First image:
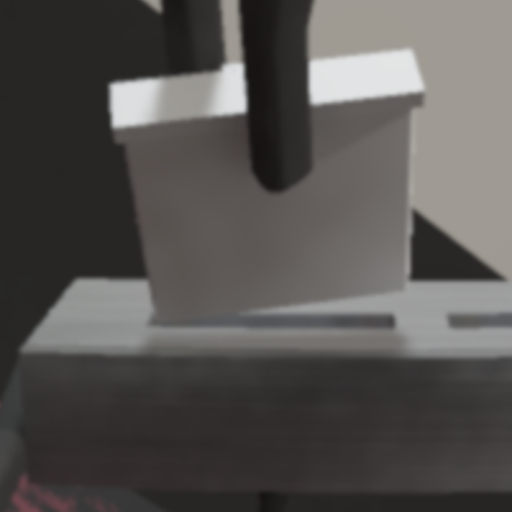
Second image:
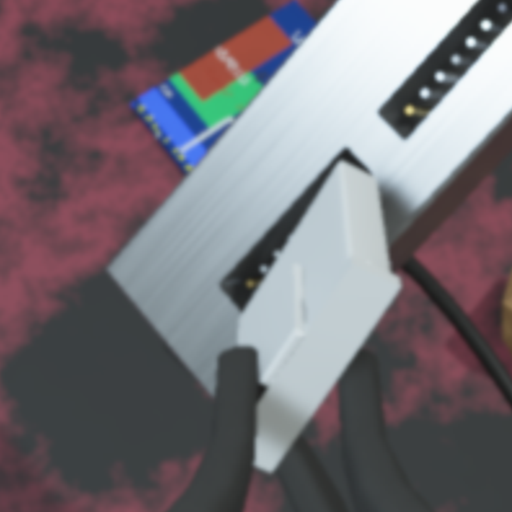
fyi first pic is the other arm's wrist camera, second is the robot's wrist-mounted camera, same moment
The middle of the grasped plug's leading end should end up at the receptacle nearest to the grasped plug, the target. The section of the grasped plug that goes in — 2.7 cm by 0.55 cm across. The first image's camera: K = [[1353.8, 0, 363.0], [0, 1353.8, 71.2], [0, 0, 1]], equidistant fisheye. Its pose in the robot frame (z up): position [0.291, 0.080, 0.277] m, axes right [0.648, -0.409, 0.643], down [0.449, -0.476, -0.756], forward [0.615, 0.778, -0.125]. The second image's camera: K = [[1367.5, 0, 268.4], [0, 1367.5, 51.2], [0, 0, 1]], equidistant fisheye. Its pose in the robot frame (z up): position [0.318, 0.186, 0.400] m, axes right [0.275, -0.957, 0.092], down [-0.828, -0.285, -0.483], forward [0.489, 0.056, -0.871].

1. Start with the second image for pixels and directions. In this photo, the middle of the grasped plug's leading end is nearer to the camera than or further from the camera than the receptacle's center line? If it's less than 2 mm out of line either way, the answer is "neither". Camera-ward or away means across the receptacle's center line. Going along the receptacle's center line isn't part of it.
nearer
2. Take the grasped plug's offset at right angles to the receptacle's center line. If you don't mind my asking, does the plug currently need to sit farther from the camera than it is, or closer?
farther
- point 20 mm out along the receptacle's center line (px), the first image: [268, 142]
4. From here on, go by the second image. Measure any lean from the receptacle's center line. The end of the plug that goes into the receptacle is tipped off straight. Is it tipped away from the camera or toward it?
away
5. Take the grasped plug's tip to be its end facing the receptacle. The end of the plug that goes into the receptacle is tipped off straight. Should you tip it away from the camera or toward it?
toward
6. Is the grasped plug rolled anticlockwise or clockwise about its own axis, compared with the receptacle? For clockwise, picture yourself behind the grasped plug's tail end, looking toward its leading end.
anticlockwise
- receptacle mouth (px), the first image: [271, 320]
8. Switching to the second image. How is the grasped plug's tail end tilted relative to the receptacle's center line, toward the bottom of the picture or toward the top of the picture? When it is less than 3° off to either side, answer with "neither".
down
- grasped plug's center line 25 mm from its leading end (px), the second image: [309, 355]
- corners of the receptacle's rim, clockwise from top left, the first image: [152, 311], [394, 313], [395, 328], [144, 326]
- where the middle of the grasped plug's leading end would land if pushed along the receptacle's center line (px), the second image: [321, 248]
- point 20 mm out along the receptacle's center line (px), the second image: [223, 242]
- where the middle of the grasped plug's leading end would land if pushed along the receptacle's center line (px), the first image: [280, 332]
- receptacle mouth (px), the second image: [293, 231]
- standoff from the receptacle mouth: 4.8 mm
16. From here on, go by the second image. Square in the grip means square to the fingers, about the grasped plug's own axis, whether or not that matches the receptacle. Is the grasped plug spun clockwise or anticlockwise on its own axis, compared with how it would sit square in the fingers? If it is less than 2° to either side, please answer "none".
clockwise
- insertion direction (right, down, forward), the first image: [0.00, 0.99, 0.11]
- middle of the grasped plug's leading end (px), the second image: [306, 251]
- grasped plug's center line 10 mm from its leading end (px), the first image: [275, 225]
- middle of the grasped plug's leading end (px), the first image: [279, 289]
